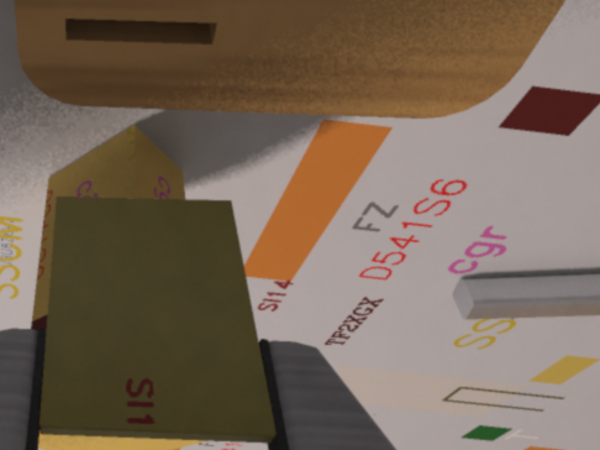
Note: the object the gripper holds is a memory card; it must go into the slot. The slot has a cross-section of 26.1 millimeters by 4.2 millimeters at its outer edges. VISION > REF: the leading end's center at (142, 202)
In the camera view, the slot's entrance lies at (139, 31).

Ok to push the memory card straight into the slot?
No. Shift the memory card 5 mm towards the camera. Then guide it straight in.

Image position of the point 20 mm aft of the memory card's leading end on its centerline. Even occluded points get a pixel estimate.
(150, 331)

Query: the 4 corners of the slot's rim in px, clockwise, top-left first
(65, 18), (217, 23), (212, 44), (65, 39)

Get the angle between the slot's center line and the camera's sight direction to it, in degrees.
31.4

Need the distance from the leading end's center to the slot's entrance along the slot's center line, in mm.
36

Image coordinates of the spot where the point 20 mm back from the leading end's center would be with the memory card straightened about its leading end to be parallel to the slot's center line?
(147, 329)

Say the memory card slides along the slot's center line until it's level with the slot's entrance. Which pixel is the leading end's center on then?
(137, 54)

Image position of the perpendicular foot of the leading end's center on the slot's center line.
(146, 178)

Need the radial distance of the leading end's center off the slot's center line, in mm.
5
